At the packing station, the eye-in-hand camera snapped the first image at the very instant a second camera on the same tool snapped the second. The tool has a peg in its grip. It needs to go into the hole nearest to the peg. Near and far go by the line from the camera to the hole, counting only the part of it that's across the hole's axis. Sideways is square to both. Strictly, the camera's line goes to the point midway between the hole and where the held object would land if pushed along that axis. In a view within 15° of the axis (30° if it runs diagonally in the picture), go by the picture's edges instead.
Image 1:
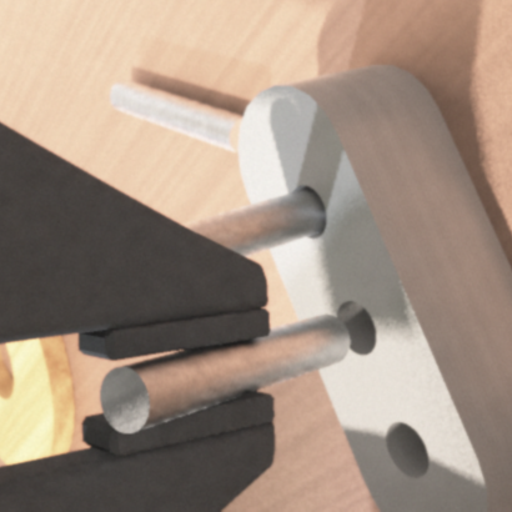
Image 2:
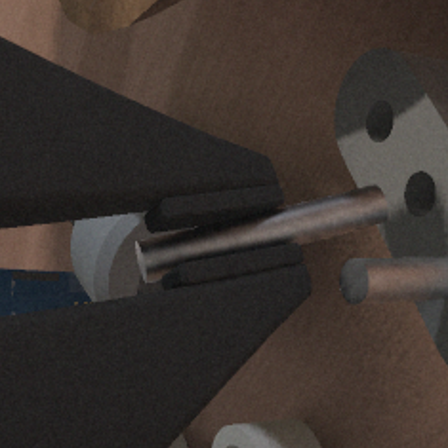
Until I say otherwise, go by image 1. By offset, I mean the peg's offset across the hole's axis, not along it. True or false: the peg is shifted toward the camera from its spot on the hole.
True

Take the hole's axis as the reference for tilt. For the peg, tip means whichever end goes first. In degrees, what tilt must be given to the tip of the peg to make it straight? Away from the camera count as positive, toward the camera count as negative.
-21°

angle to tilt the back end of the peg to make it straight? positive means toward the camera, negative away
-21°

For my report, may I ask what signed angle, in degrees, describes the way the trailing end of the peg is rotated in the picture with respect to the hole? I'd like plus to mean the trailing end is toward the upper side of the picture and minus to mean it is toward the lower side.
+3°

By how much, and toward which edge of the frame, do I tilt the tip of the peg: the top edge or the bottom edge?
3° toward the top edge
